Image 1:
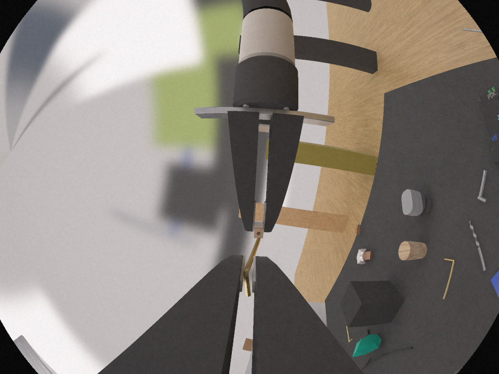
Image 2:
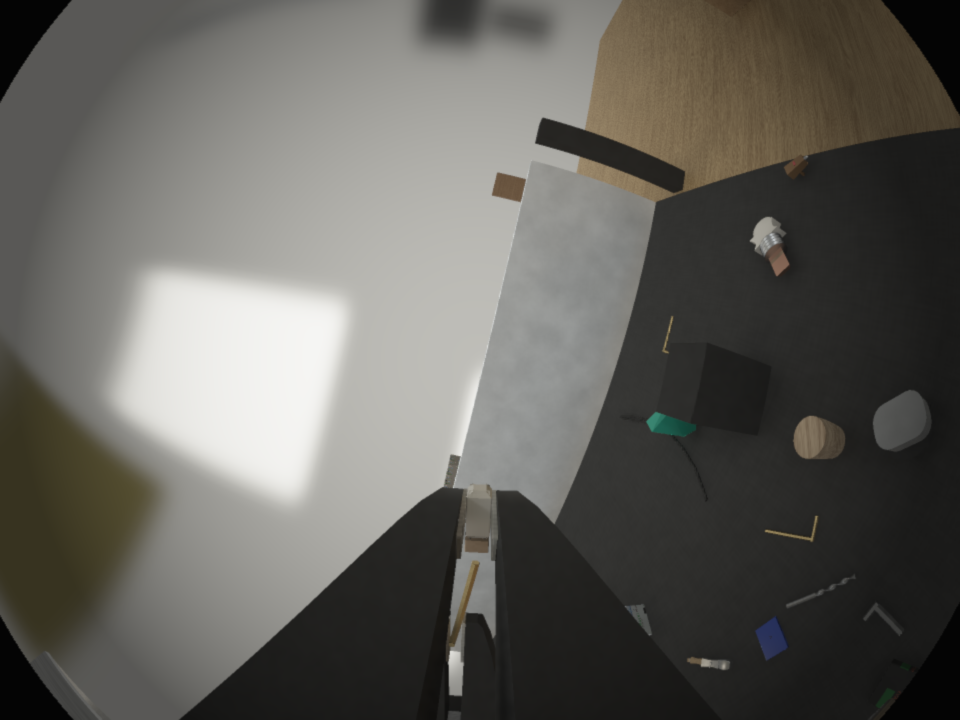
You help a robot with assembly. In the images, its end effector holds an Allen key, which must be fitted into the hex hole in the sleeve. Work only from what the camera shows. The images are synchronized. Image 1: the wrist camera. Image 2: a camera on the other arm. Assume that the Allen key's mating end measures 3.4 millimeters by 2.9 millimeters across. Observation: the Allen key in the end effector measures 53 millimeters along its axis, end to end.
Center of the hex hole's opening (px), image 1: [258, 233]
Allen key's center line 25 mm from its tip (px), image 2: [463, 606]
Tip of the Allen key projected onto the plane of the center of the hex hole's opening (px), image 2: [477, 543]
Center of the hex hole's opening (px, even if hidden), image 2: [476, 545]
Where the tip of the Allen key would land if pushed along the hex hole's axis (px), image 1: [258, 235]
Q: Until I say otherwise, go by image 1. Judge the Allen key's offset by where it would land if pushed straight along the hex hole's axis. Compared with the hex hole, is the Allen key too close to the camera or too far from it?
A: Too far
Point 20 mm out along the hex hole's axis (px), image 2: [474, 586]
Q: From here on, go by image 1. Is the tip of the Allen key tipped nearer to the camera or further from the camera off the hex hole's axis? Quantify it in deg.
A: Further, 1.0 deg
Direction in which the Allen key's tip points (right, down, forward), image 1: [0.20, -0.10, 0.97]
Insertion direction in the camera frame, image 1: [0.04, -0.11, 0.99]
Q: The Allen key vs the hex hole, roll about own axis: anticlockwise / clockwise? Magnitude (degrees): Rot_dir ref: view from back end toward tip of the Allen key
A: Can't tell exactly from this view: somewhere between 1.0 deg clockwise and 44.0 deg anticlockwise. I'd look again from closer, or from another side.
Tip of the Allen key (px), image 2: [475, 562]
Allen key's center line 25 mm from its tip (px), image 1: [253, 252]
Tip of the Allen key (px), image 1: [258, 239]
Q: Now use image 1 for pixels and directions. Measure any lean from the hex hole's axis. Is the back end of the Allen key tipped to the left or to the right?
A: left
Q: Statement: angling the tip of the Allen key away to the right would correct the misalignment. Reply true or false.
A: false
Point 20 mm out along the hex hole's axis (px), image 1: [259, 243]
